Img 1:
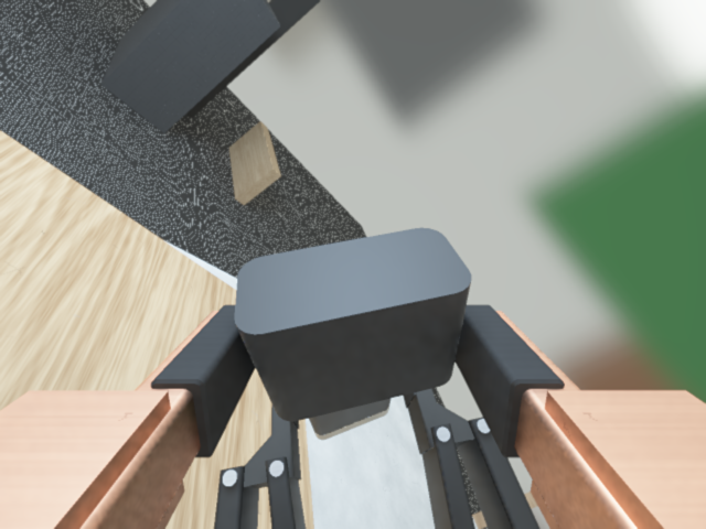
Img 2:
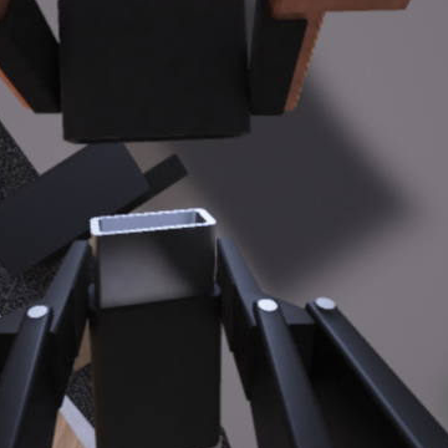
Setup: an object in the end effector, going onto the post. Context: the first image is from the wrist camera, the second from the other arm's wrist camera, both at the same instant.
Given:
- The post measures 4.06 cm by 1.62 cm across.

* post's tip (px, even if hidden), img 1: (343,338)
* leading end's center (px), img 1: (360,365)
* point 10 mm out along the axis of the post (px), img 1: (342,325)
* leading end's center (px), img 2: (157,139)
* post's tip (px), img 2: (152,220)
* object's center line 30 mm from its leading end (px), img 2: (152,25)
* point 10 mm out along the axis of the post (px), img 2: (151,192)
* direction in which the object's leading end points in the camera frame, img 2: [0.04, 1.00, -0.01]
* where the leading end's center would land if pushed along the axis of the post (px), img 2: (160,249)
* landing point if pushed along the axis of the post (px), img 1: (360,400)
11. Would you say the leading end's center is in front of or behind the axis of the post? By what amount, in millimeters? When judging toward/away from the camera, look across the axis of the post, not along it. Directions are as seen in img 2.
in front, 23.8 mm
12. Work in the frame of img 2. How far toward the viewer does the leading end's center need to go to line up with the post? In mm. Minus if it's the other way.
-23.8
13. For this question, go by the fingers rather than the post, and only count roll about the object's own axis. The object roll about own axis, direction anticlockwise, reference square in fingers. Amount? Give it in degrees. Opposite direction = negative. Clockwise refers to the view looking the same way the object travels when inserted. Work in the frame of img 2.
+12
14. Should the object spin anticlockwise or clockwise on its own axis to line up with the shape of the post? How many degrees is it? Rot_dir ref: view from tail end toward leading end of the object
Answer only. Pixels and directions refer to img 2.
anticlockwise, 8°
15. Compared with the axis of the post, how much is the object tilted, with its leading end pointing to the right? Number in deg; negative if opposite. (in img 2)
+1
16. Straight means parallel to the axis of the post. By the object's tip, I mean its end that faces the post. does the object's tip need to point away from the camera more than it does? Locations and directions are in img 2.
yes
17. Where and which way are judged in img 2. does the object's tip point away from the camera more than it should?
no
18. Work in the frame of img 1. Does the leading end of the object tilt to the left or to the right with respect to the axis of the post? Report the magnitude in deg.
right, 3°
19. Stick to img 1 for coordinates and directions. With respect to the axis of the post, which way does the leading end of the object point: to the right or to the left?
right
